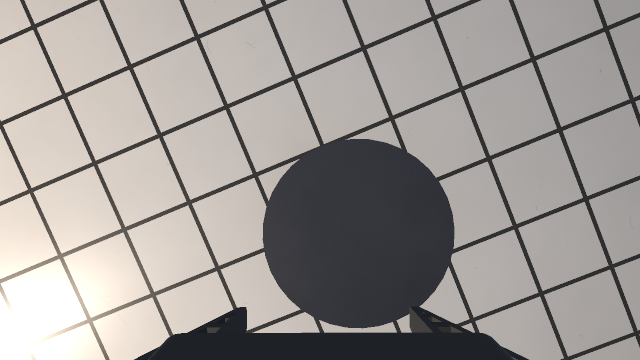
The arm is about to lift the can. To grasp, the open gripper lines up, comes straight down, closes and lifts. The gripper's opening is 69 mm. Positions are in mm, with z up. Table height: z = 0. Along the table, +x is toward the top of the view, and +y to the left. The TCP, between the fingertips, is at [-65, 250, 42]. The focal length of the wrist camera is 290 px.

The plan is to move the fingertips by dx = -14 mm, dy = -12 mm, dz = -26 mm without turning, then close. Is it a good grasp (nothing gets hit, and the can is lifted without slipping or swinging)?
No

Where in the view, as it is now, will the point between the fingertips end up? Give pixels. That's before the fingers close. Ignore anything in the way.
[349, 317]

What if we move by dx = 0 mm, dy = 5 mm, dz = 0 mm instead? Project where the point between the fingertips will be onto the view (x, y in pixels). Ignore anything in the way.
[315, 317]

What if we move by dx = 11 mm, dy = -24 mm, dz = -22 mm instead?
[375, 273]

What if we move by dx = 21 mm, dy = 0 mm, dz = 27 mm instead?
[328, 296]

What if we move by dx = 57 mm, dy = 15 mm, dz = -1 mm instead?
[291, 182]

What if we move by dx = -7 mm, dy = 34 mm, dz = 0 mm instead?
[247, 332]
